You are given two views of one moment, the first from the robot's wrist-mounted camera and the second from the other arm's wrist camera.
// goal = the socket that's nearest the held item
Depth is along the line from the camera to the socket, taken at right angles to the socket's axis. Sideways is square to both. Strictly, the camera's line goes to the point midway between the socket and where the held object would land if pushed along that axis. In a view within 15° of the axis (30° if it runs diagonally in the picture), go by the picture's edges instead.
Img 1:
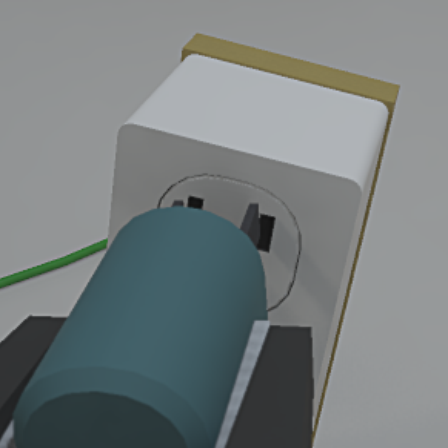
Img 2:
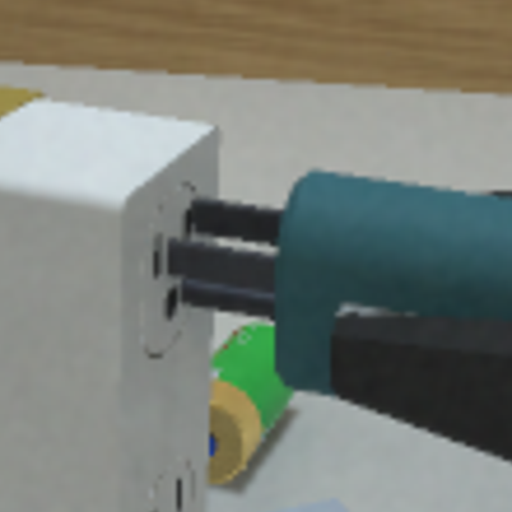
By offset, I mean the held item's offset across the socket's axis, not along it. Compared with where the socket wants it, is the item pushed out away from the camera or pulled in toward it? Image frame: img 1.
Pulled in
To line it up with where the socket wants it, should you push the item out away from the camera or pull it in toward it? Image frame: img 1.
Push out
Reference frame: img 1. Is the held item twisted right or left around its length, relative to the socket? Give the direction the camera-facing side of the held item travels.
left
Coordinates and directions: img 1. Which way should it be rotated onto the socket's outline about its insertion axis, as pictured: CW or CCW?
CW
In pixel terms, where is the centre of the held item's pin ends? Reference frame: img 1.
[220, 241]
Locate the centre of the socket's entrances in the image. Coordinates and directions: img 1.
[225, 248]
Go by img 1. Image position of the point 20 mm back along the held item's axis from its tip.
[192, 310]
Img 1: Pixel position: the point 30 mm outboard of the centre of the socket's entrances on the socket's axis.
[169, 351]
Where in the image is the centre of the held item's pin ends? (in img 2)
[181, 261]
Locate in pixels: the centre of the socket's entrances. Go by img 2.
[172, 271]
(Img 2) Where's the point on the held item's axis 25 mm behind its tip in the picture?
[329, 285]
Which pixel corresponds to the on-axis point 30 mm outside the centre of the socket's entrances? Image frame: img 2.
[346, 303]
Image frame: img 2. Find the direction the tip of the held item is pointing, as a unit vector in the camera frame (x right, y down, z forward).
[-0.96, -0.14, 0.24]
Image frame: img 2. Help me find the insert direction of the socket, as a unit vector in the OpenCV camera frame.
[-0.94, -0.15, 0.31]
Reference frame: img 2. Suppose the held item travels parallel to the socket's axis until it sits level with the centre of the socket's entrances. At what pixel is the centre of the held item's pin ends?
[170, 259]
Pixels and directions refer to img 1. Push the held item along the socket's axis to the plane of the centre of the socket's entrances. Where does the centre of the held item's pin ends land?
[223, 236]
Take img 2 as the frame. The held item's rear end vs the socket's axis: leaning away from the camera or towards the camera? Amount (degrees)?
3.9 degrees away
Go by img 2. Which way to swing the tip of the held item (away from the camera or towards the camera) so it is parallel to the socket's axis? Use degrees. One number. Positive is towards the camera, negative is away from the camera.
-3.9
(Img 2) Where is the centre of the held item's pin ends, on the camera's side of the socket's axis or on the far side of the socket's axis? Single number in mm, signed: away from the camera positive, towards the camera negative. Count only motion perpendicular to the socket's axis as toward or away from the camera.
-1.6
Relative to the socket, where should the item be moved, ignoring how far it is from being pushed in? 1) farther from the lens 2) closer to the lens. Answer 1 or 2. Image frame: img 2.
1
